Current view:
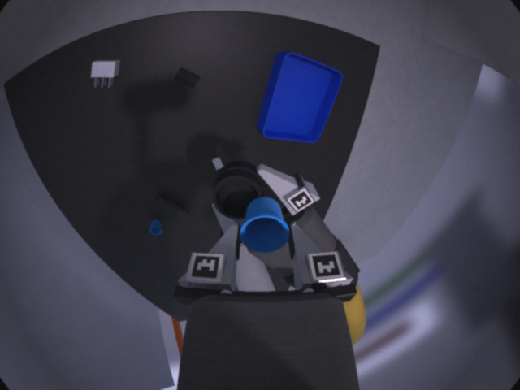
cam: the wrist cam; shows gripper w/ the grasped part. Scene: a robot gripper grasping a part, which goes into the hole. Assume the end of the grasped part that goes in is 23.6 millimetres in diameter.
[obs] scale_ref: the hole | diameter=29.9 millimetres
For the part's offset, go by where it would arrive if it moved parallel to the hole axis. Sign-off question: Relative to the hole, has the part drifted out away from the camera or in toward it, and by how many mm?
Out away from the camera, 7.7 mm
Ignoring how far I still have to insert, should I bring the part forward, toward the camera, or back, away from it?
I should bring it forward.
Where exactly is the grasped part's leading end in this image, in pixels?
(263, 211)
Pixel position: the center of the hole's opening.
(237, 199)
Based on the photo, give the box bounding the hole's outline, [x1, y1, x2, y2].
[215, 179, 259, 217]
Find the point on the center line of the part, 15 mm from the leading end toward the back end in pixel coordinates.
(264, 224)
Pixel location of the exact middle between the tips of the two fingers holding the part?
(264, 229)
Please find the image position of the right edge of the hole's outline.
(259, 200)
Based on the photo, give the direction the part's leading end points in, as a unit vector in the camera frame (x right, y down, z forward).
[0.00, -0.49, 0.87]
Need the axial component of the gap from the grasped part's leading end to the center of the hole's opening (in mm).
1.5
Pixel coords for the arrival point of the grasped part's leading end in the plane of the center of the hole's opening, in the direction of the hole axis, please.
(263, 210)
